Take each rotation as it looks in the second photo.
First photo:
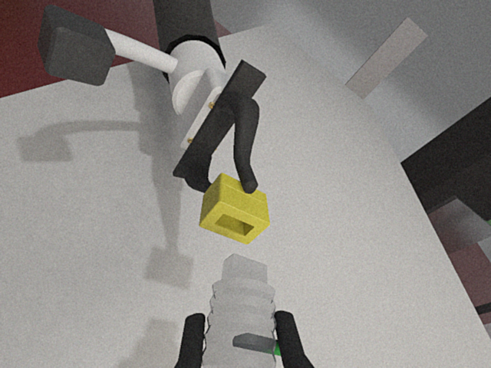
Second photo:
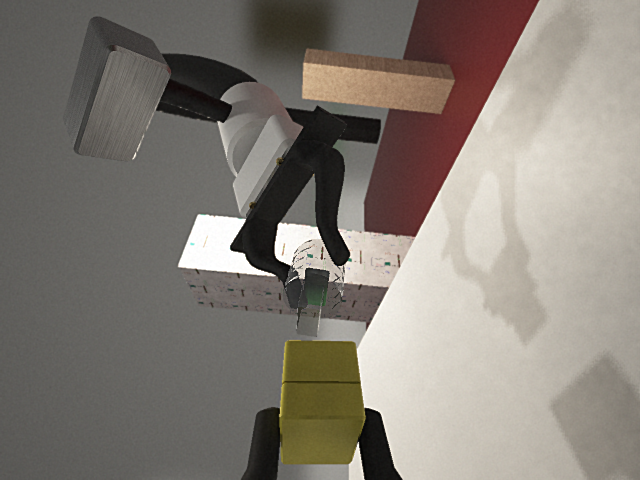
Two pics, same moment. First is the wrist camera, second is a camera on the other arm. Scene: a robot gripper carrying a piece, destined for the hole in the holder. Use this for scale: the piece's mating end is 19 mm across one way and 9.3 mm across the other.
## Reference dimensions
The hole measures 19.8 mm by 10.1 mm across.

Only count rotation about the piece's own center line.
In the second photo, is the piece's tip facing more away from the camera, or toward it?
Toward
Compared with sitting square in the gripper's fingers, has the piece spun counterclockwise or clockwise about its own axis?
Counterclockwise
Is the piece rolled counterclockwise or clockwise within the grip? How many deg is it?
29° counterclockwise
